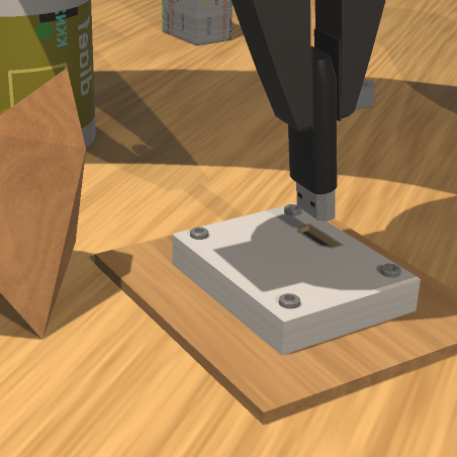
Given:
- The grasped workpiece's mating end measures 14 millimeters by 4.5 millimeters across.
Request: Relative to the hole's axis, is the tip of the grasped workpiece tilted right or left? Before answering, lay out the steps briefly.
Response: Tip at x=313, y=210
20 mm back along its center line: x=312, y=145
If it were straight, that would be at x=319, y=143
The difference has a component of 6.6 px left
At about 3.79 px/mm, that's 6.6 / 3.79 = 1.7 mm
Its back end leans asin(1.7 / 20) = 5° that way, so its tip points right
Answer: Right
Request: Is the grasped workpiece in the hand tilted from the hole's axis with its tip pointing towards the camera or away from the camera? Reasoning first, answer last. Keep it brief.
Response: If it were straight, the grasped workpiece would be seen about 65° from end-on
It's seen about 60° from end-on
Its back end leans 65 - 60 = 5° towards the camera, so its tip points away from the camera
Answer: Away
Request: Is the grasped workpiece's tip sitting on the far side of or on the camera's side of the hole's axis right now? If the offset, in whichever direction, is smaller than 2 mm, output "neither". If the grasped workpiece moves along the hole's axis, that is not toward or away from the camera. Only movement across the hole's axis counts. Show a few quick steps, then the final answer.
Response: Tip at x=313, y=210, hole at x=317, y=236
Gap along the axis ≈ 8.1 mm
Pushed straight in, it lands at x=311, y=237
Its miss has a component of 1.0 px towards the camera
Scale that way ≈ 1.56 px/mm
Offset = 1.0 / 1.56 = 0.6 mm
Answer: neither
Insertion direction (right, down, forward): [0.00, 0.89, 0.46]
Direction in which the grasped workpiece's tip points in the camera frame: [0.10, 0.84, 0.53]
